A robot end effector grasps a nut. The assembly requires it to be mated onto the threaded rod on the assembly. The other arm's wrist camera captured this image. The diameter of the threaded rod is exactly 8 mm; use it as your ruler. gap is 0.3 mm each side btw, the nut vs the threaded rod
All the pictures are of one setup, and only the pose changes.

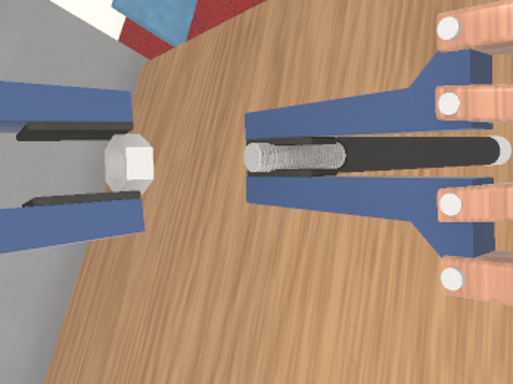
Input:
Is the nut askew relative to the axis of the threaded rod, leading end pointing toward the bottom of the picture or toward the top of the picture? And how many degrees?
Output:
down, 1°
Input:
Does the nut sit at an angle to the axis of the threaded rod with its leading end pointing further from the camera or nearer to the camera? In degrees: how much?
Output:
0°
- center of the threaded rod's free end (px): x=251, y=157
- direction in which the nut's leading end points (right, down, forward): [0.80, -0.02, 0.60]

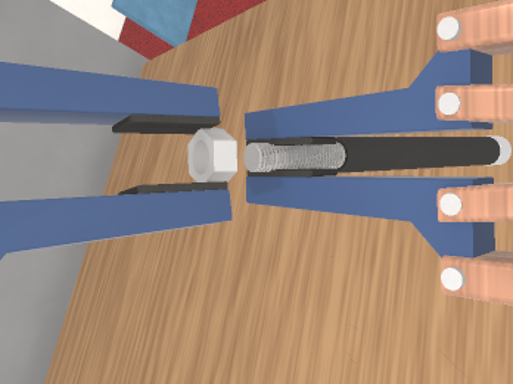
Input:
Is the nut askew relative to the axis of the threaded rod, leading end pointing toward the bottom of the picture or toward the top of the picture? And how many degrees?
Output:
down, 2°
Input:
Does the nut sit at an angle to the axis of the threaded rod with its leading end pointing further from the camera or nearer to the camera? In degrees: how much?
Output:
nearer, 1°
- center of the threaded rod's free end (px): x=251, y=157
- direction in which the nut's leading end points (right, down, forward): [0.81, 0.00, 0.58]

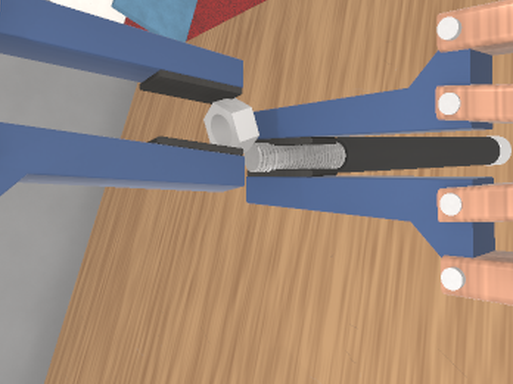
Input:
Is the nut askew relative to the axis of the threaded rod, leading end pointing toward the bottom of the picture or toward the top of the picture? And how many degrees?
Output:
up, 16°
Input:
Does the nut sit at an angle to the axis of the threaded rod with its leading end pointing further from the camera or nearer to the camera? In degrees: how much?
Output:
further, 3°
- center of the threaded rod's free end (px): x=251, y=157
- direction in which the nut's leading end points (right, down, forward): [0.74, -0.30, 0.60]
